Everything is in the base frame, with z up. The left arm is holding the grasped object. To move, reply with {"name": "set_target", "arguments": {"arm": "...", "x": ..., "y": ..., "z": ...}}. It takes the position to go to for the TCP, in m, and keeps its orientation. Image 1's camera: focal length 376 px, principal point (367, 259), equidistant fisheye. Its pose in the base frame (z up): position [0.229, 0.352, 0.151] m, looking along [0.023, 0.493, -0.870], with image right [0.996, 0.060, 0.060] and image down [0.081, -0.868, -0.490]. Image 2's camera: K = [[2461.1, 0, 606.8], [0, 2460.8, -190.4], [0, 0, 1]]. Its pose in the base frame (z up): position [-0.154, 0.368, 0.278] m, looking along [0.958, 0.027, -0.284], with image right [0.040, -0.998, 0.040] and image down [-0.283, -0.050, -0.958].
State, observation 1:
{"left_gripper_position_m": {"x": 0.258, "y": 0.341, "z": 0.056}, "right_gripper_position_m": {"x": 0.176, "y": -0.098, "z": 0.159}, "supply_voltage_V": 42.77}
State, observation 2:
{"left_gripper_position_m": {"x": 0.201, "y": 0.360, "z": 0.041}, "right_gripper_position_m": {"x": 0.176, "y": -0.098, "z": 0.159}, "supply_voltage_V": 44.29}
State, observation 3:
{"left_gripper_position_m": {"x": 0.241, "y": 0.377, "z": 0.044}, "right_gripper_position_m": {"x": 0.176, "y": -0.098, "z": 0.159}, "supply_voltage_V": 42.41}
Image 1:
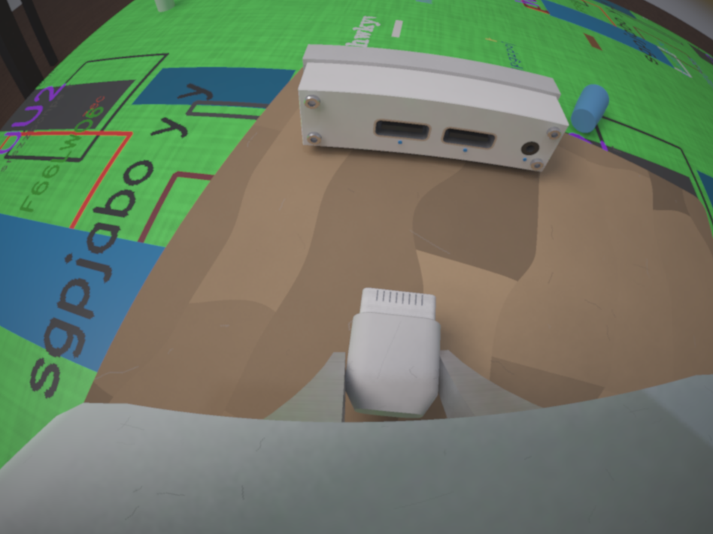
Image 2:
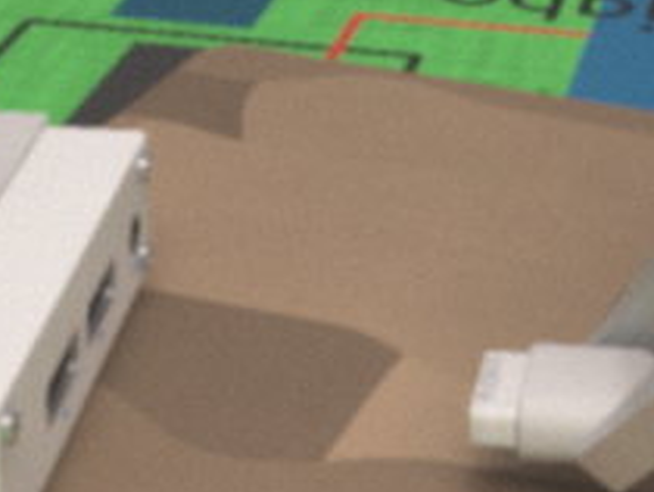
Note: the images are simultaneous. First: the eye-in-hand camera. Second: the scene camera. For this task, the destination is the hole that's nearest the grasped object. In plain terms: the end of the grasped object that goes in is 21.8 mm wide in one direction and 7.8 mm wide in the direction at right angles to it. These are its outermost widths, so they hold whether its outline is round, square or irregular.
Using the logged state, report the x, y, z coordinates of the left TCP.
{"x": 0.241, "y": 0.377, "z": 0.044}

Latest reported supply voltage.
42.41 V
